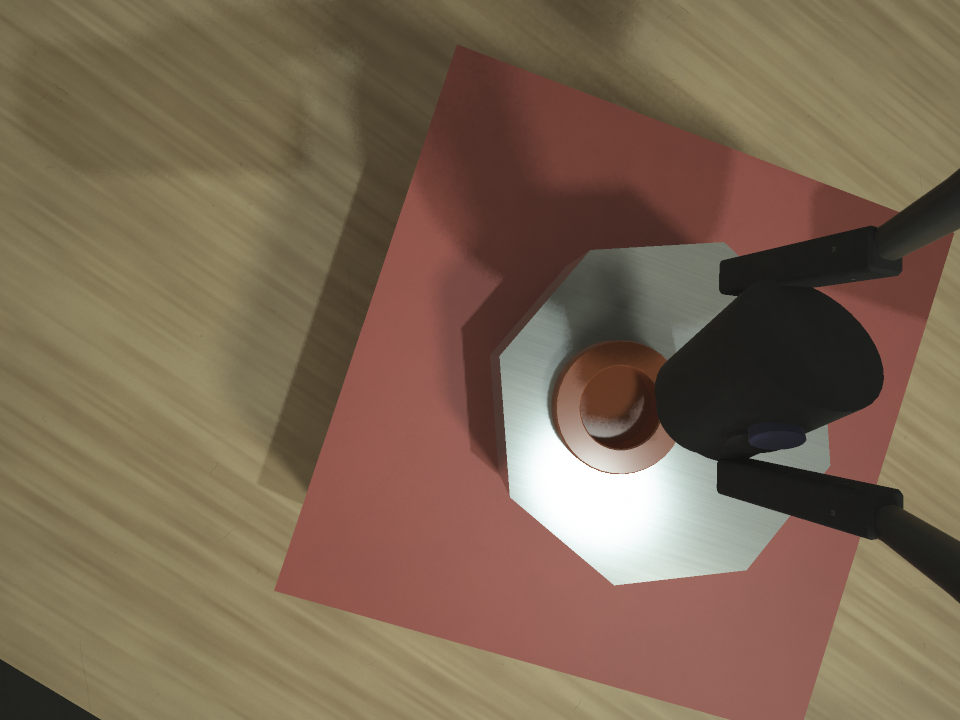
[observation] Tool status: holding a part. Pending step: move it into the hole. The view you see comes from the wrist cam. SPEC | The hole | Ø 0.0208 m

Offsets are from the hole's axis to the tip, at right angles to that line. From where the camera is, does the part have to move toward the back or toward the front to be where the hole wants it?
front

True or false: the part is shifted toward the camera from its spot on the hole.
False

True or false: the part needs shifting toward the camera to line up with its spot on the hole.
True

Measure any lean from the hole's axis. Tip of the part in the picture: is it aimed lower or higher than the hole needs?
lower

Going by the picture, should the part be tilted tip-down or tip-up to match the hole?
tip-up

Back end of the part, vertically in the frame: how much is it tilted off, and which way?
30°, up

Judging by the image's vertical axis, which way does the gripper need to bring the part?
Down
